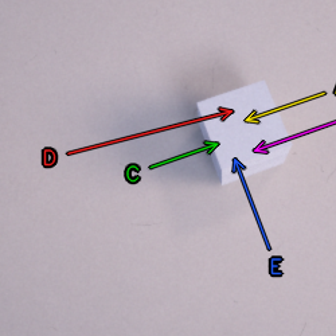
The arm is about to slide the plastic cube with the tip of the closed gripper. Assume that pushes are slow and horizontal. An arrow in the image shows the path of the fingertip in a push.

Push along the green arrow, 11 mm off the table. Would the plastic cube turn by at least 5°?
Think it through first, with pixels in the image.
The push goes from (150, 167) to (217, 144).
In the image, it goes mostly right.
The center of mass is at (242, 134).
The push's line passes through the center of mass.
Pushing right, through the center of mass, slides it with almost no turn.
Answer: No.
